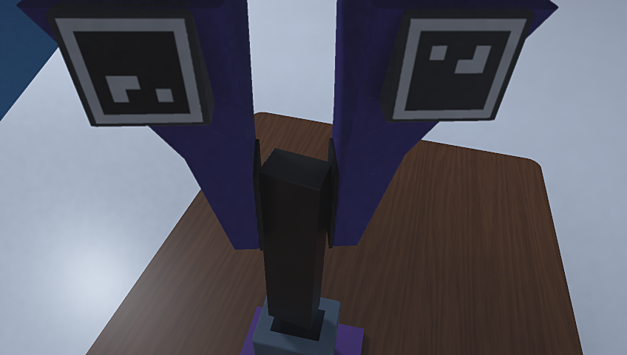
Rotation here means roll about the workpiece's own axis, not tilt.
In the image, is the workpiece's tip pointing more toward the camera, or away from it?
away

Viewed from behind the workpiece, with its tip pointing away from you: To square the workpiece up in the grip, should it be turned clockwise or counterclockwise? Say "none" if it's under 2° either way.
counterclockwise

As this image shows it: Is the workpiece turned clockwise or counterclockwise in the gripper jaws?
clockwise

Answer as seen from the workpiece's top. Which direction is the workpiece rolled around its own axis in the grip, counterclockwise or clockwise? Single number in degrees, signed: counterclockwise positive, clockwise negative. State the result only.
-23

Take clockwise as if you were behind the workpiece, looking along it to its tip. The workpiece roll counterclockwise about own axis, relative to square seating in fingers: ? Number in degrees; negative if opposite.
-23
